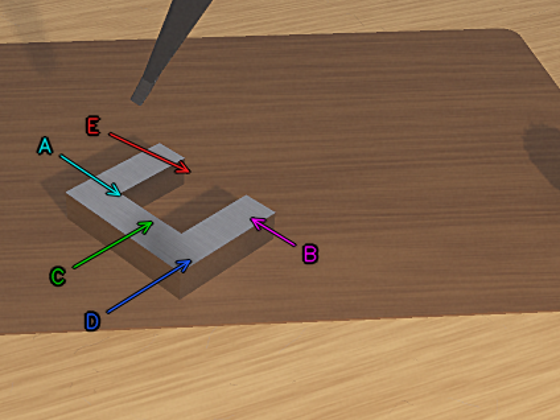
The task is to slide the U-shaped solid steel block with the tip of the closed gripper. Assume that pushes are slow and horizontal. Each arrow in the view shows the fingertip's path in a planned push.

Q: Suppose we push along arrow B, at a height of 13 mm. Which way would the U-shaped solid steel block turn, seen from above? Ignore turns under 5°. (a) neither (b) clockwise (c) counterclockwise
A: c
